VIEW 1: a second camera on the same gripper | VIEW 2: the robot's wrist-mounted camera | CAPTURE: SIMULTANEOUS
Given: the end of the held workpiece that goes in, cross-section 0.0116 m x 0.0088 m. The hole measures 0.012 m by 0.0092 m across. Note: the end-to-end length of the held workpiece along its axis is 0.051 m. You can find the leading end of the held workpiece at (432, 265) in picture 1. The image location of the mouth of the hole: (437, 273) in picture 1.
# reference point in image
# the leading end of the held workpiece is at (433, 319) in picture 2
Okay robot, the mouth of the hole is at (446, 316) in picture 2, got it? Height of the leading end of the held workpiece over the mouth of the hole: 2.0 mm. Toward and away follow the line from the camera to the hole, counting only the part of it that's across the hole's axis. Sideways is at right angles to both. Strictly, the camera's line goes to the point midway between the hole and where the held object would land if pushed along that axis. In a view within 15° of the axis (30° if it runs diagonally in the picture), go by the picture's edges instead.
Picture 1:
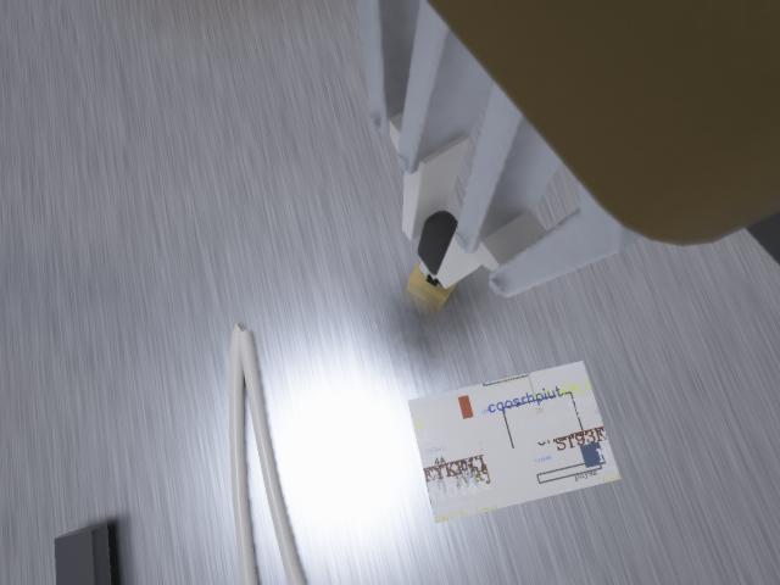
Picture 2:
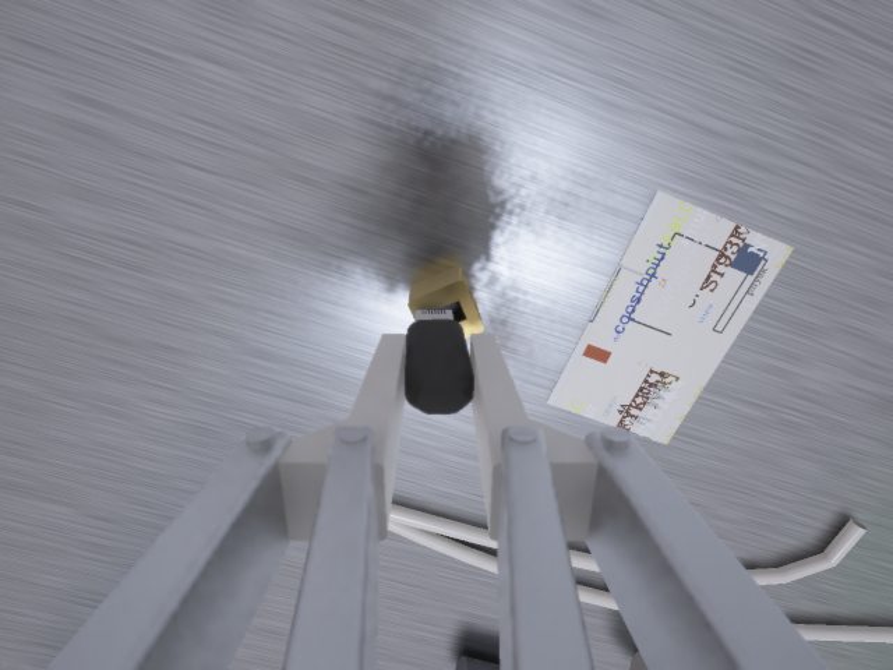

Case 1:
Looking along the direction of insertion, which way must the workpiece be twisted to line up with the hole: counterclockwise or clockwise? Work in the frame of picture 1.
counterclockwise
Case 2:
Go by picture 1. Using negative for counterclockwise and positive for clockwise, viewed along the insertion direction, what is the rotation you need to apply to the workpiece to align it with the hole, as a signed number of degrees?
-24°
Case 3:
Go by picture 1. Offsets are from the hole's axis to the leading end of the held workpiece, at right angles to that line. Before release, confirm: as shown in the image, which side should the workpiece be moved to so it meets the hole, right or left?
Right
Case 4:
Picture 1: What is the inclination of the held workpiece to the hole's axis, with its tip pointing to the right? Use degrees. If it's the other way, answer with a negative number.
-1
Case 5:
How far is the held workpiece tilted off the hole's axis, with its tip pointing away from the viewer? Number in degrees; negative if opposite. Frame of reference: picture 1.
2
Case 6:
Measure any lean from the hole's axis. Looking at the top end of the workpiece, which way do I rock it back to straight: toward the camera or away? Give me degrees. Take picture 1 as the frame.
Away from the camera, 2°
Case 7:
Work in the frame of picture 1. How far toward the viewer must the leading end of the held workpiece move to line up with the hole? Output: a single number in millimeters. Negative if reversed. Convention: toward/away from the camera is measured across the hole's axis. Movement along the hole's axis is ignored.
2
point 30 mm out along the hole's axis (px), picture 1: (446, 253)
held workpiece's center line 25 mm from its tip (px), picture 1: (439, 249)
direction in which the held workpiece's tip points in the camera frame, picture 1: [0.00, 0.19, 0.98]
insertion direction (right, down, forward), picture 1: [0.00, 0.23, 0.97]
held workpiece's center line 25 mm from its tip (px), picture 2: (436, 352)
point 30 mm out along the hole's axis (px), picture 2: (448, 354)
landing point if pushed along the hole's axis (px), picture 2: (433, 317)
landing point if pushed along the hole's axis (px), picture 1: (431, 266)
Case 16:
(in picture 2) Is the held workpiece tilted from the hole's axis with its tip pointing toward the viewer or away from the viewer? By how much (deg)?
1° toward
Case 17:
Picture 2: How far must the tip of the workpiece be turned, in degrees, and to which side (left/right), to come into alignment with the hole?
2 degrees, right
